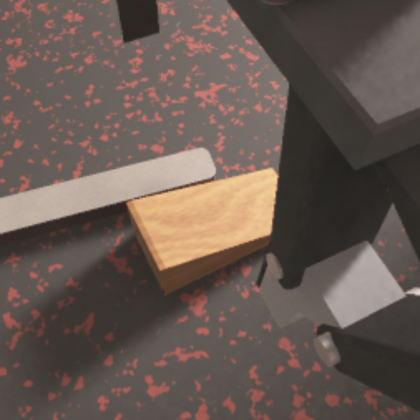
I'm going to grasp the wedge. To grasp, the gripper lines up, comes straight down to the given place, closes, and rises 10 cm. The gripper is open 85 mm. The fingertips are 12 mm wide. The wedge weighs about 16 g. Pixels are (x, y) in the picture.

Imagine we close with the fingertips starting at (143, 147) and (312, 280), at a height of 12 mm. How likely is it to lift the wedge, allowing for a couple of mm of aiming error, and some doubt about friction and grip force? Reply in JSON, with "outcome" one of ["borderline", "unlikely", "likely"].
{"outcome": "borderline"}
